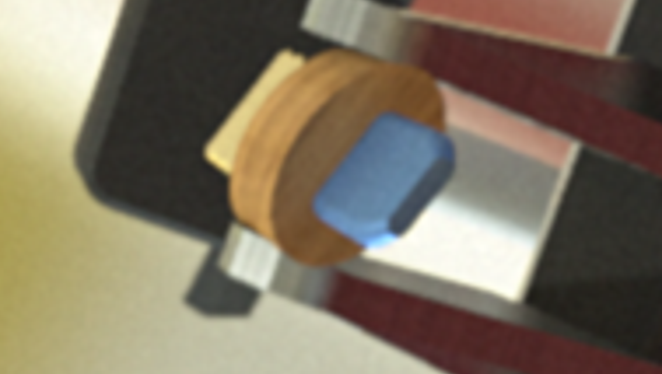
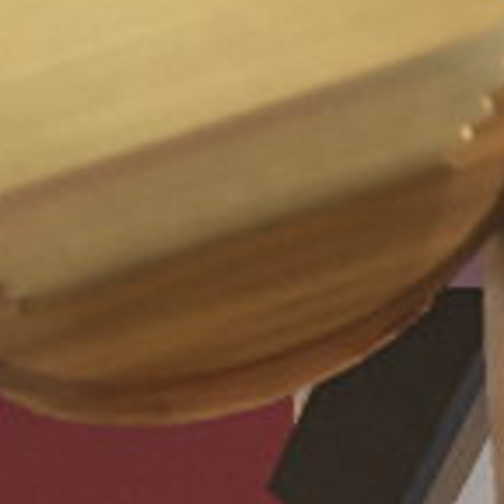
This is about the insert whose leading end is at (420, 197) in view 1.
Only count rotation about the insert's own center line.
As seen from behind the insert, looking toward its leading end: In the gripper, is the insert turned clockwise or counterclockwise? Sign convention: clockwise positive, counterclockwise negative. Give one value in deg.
-19
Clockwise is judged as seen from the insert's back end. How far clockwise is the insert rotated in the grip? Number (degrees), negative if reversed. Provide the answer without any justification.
-19
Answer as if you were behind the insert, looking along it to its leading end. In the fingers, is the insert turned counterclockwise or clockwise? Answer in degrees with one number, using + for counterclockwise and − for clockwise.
19
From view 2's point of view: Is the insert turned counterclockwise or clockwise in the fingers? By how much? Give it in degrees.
counterclockwise, 19°
